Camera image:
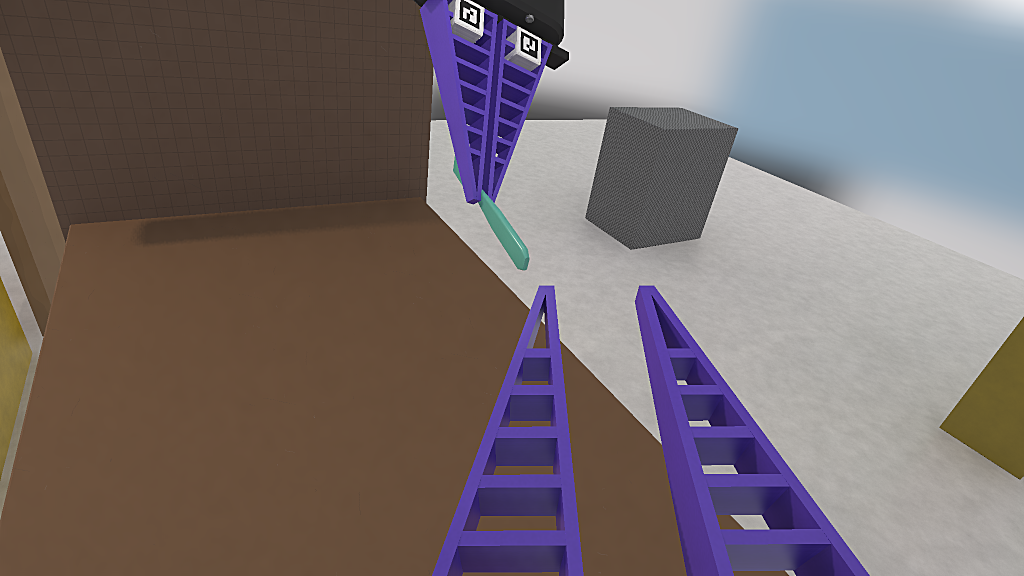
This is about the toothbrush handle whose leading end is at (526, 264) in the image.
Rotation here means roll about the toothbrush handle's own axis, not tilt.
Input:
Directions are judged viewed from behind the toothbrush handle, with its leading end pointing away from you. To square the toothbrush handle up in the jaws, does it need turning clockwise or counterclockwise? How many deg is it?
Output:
Counterclockwise, 18°

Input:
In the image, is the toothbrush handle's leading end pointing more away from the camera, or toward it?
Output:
Toward
